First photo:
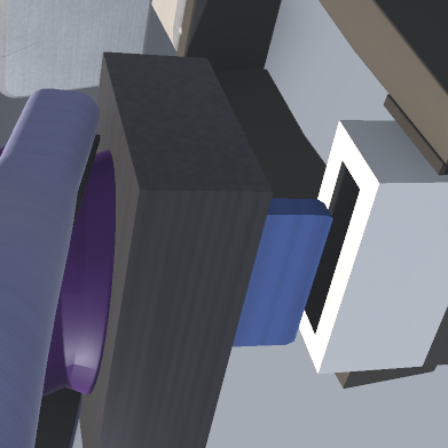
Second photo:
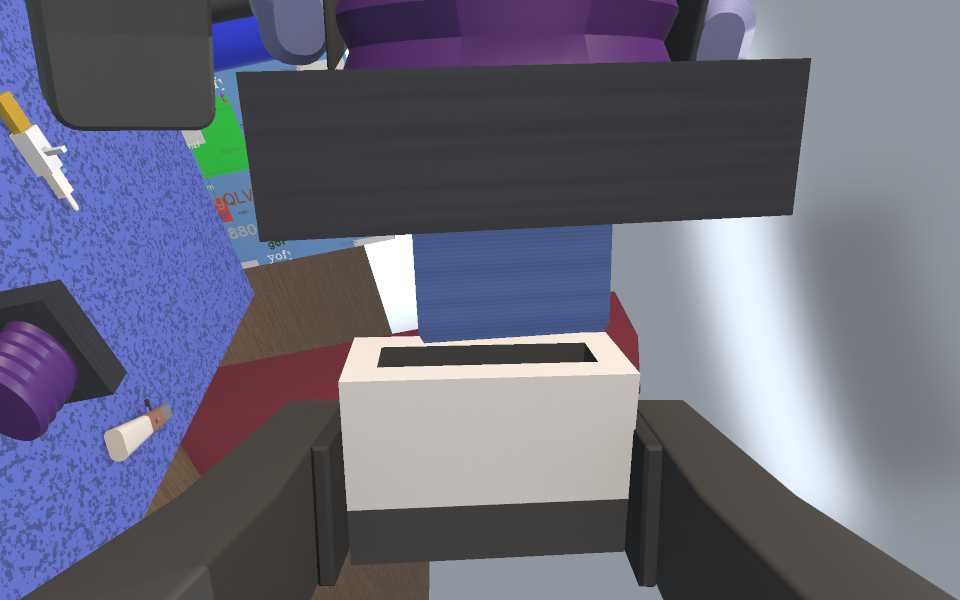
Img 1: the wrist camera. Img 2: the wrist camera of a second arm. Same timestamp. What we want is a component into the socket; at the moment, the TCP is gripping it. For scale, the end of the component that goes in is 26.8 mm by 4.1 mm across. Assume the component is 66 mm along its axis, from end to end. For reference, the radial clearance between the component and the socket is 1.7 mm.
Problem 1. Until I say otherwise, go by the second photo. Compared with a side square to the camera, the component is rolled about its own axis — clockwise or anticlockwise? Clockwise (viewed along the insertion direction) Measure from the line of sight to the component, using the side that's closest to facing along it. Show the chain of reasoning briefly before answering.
Across its tip, its midline runs from (423, 338) to (600, 326)
Square to the camera, that would run from (424, 333) to (603, 331)
So it's rolled about 9° anticlockwise
So: anticlockwise

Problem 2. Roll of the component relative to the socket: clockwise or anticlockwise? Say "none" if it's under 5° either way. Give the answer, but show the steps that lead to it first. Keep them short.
Across its tip, its midline runs from (423, 338) to (600, 326)
Matched to the socket, that would run from (423, 337) to (600, 327)
So it's rolled about 2° anticlockwise
So: none

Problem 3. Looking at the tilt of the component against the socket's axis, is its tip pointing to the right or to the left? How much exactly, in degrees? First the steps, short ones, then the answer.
Tip at (513, 332)
30 mm back along its center line: (509, 111)
If it were straight, that would be at (518, 111)
The difference has a component of 8.7 px to the left
At about 7.82 px/mm, that's 8.7 / 7.82 = 1.1 mm
Its rear end leans asin(1.1 / 30) = 2° that way, so its tip points to the right
So: 2° right

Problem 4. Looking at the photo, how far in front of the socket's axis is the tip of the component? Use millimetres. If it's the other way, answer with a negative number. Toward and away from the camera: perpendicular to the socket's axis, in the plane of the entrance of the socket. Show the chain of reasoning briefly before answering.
The second photo: tip at (513, 332), socket at (486, 354)
The first photo: tip at (308, 274), socket at (328, 251)
Let g be the gap along the axis, d the offset away from the second photo's camera, and s the offset to the right in the second photo
s ≈ 3.7 mm
In the second photo it looks 3.1 mm out along the axis: 0.93 g + 0.37 d - 0.01 s = 3.1
In the first photo it looks 3.6 mm across the axis (down is positive): 0.75 d + 0.66 s = 3.6
Solving: g = 2.8 mm, d = 1.5 mm
So: -1.5
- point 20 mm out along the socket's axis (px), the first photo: (206, 255)
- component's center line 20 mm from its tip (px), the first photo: (187, 276)
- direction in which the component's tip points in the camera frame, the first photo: [0.96, 0.03, 0.27]
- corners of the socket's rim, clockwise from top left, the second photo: (381, 347), (584, 342), (598, 361), (376, 367)
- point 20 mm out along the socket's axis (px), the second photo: (487, 213)
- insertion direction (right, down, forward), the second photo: [-0.01, 0.96, 0.28]
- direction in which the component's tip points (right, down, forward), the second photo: [0.03, 0.96, 0.29]
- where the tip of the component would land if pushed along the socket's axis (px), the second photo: (512, 350)
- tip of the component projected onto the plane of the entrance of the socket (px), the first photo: (325, 274)

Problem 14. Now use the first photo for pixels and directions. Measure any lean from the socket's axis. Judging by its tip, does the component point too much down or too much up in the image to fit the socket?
down

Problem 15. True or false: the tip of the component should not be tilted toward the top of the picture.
False
